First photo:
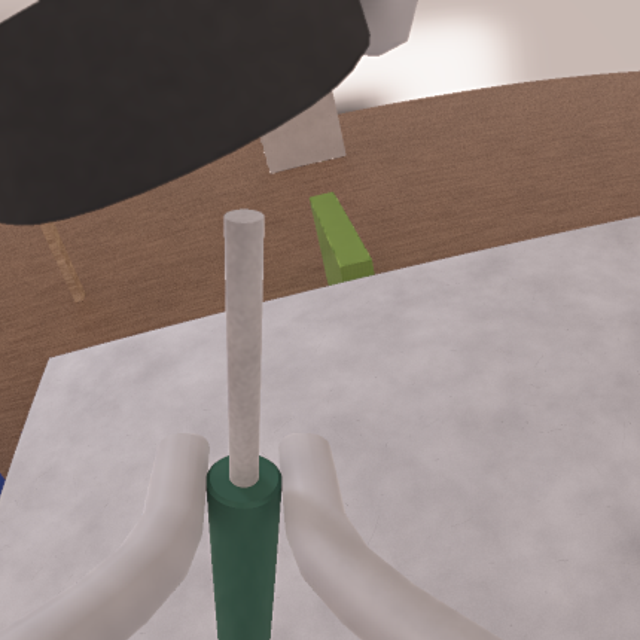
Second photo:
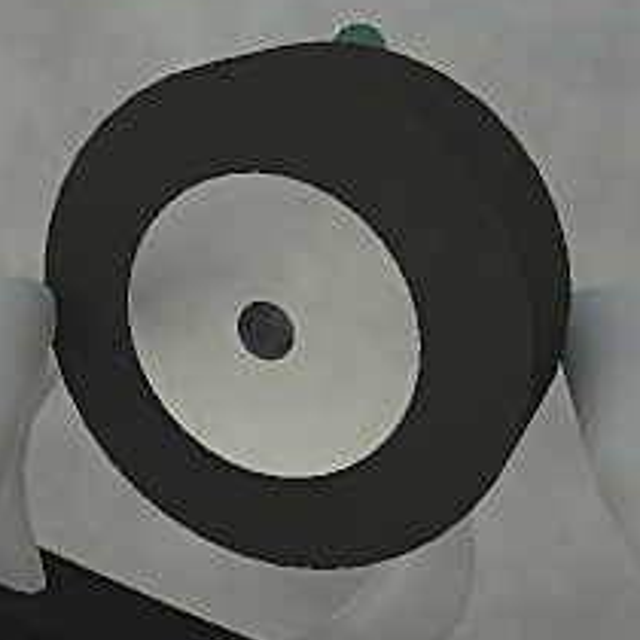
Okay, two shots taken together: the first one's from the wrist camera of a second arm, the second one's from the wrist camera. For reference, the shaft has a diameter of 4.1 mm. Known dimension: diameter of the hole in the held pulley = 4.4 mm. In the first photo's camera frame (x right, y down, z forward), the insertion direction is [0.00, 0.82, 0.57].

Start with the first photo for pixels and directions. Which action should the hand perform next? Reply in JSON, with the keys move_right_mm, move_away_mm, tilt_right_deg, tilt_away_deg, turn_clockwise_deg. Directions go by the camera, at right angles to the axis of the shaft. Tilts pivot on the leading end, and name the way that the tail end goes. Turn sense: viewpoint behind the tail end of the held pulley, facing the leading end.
{"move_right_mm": 7.1, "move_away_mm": 2.9, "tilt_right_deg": 22, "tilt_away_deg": 9, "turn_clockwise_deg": 0}
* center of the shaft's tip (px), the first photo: (244, 215)
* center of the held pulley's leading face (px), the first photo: (167, 103)
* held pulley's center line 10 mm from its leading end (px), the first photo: (119, 7)
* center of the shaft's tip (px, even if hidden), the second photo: (420, 234)
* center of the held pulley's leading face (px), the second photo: (339, 276)
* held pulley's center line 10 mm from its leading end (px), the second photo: (287, 315)
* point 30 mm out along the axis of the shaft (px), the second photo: (462, 362)
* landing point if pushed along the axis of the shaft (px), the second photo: (335, 233)
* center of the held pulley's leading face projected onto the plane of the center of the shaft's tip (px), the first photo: (173, 228)
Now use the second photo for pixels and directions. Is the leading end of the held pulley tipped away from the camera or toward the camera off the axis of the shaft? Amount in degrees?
away, 6 degrees
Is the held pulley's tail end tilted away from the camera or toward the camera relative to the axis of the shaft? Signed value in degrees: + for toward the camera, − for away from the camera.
6
